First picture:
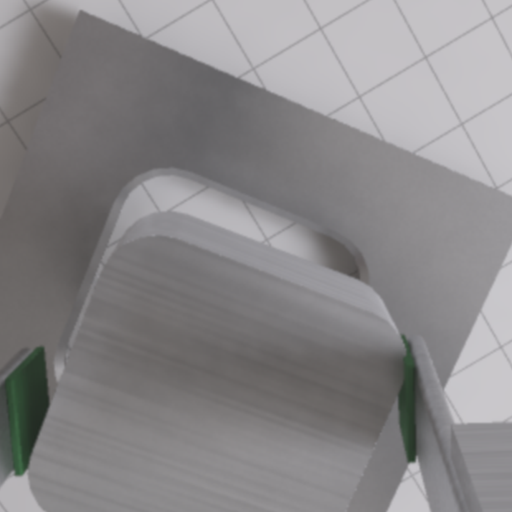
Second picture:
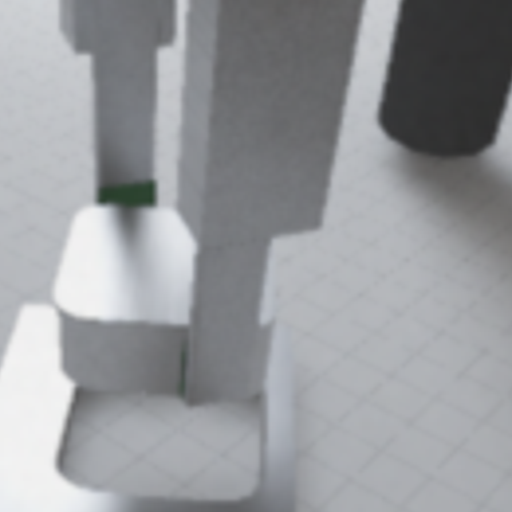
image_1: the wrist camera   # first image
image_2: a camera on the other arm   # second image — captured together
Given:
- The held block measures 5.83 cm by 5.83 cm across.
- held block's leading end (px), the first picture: (221, 374)
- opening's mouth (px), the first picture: (213, 324)
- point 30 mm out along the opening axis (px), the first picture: (209, 364)
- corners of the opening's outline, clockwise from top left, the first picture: (140, 160), (377, 257), (280, 475), (48, 392)
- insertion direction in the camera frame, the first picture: [-0.10, -0.20, 0.97]
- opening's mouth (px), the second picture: (165, 424)
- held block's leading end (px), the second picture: (168, 332)
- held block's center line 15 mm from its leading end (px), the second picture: (170, 289)
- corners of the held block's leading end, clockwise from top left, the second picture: (82, 271), (265, 287), (267, 403), (53, 386)
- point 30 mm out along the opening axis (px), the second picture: (167, 348)
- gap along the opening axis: 3.4 cm
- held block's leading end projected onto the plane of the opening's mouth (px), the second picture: (166, 419)
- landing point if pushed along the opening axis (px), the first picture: (223, 328)
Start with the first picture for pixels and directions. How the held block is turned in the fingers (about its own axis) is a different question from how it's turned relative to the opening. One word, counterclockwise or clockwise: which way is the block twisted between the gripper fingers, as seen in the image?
clockwise
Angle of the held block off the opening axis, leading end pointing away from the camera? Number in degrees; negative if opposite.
-1
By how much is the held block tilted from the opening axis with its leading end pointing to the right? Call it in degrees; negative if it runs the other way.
1
